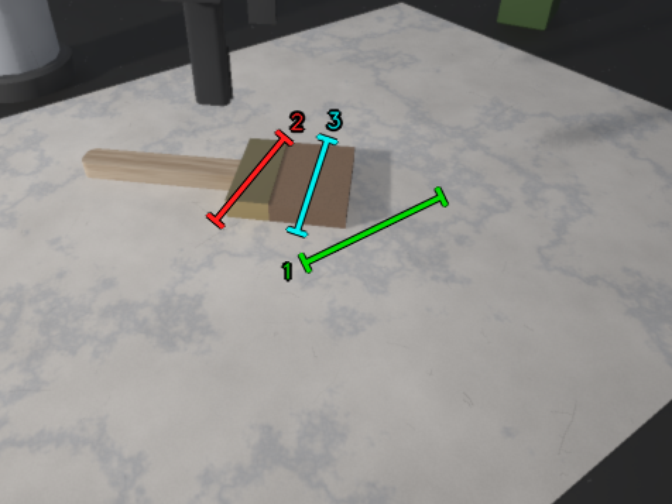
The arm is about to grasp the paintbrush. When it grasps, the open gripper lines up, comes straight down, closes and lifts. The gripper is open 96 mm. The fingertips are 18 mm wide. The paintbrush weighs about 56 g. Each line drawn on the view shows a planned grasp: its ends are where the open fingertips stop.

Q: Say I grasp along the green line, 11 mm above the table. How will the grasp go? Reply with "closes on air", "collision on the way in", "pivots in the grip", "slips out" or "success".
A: closes on air
